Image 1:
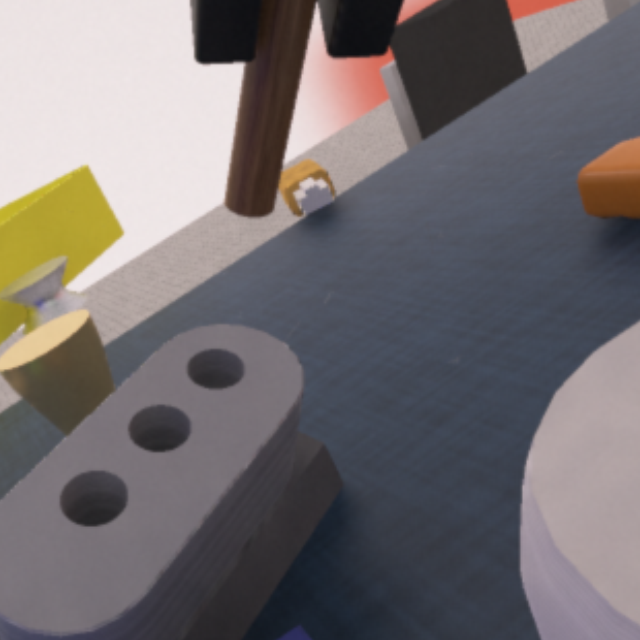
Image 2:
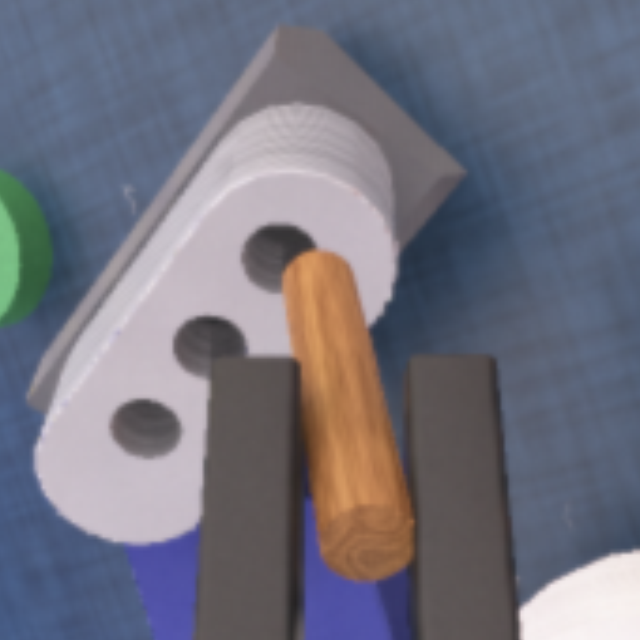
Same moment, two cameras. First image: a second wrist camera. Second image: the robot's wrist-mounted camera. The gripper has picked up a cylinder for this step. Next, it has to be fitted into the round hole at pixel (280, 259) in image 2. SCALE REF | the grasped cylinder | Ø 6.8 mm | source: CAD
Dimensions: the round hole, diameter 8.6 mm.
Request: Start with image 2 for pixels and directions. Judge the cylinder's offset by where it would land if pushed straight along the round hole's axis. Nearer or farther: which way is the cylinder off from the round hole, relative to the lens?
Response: Nearer
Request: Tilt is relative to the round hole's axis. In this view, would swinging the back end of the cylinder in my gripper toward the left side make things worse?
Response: No
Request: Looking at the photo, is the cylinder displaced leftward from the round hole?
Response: No
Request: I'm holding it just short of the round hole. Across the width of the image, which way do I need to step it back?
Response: To the left.
